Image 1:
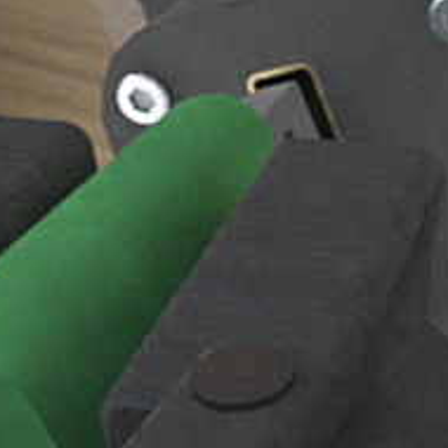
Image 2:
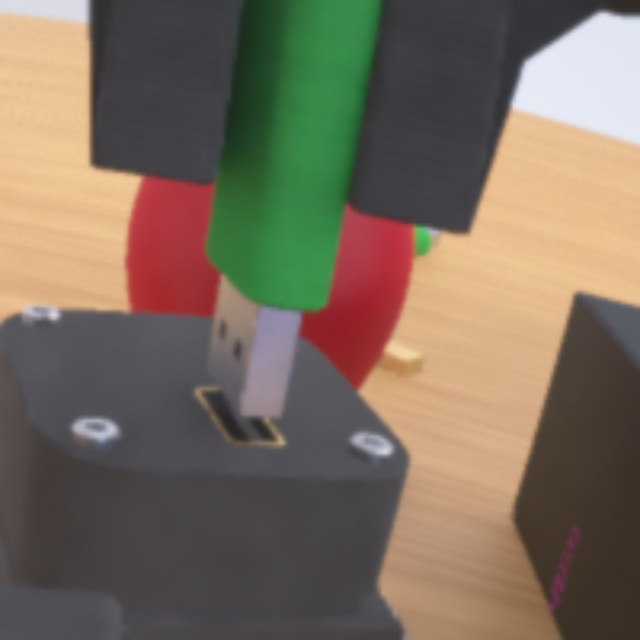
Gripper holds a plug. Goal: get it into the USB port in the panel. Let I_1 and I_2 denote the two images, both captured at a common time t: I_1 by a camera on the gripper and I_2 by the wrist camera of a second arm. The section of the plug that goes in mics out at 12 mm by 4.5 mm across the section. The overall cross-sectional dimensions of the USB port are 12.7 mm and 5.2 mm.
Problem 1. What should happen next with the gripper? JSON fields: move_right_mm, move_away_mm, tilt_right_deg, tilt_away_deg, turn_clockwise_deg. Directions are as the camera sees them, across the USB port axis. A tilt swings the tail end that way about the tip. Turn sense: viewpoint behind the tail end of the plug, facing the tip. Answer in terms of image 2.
{"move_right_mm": 0.0, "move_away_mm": 0.0, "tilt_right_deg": 0, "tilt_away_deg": 0, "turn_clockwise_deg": 0}

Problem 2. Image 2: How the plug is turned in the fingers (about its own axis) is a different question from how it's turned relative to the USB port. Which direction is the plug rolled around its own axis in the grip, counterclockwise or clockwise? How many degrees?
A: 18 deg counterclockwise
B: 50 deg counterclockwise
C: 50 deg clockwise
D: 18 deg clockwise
A

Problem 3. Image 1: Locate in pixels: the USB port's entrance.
[308, 143]

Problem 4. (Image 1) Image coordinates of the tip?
[299, 153]

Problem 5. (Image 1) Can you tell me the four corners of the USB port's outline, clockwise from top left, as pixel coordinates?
[250, 80], [307, 65], [363, 203], [308, 216]

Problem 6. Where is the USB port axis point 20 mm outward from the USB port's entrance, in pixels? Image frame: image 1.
[226, 244]

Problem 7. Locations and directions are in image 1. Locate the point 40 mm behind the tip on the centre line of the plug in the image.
[85, 416]

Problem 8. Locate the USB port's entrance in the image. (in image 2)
[238, 416]

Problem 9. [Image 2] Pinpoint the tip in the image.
[242, 394]

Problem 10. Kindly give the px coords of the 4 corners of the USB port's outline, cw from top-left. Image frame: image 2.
[197, 390], [244, 393], [282, 444], [231, 441]

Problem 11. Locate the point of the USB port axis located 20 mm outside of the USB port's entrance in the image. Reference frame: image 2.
[272, 225]

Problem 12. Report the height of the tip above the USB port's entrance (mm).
2.5 mm

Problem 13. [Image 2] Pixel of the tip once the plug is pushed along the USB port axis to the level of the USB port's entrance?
[238, 416]

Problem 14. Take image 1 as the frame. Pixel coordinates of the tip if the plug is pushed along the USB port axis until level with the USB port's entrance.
[308, 143]

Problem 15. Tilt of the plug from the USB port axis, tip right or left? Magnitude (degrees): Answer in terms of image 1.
0 deg
